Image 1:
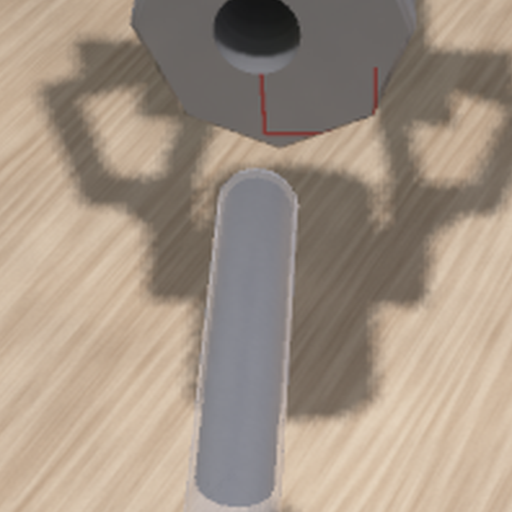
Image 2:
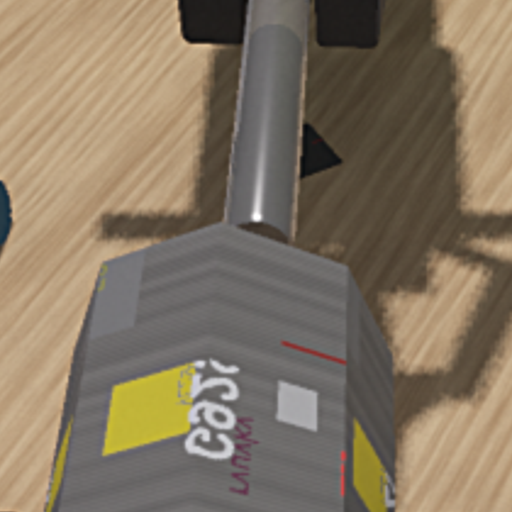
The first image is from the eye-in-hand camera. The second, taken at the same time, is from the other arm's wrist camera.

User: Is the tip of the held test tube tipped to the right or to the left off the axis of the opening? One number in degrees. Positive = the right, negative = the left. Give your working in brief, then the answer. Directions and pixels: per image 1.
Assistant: Tip at (258, 199)
30 mm back along its center line: (242, 385)
If it were straight, that would be at (245, 385)
The difference has a component of 2.8 px to the left
At about 9.71 px/mm, that's 2.8 / 9.71 = 0.3 mm
Its tail end leans asin(0.3 / 30) = 1° that way, so its tip points to the right
So: 1

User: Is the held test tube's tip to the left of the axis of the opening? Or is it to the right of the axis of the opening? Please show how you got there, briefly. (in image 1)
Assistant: Tip at (258, 199), opening at (256, 34)
Gap along the axis ≈ 24.1 mm
Pushed straight in, it lands at (267, 76)
Its miss has a component of 13.5 px to the right
Scale that way ≈ 8.06 px/mm
Offset = 13.5 / 8.06 = 1.7 mm
So: right

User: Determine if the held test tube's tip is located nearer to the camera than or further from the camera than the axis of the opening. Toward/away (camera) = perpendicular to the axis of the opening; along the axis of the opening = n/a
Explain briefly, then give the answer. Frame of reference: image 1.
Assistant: Image 1: tip at (258, 199), opening at (256, 34)
Image 2: tip at (257, 248), opening at (252, 351)
Let g be the gap along the axis, d the offset away from image 1's camera, and s the offset to the right in image 1
s ≈ 1.7 mm
In image 1 it looks 17.4 mm out along the axis: 0.52 g + 0.85 d - 0.01 s = 17.4
In image 2 it looks 12.7 mm out along the axis: 0.7 g - 0.69 d - 0.17 s = 12.7
Solving: g = 24.2 mm, d = 5.7 mm
So: further

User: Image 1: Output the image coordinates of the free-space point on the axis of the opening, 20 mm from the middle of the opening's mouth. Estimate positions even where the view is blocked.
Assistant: (249, 133)

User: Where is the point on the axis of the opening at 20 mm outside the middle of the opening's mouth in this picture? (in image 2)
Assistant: (261, 232)

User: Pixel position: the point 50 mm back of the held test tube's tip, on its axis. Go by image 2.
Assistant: (277, 22)

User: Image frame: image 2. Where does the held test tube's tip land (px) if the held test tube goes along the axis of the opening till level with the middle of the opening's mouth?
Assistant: (247, 388)
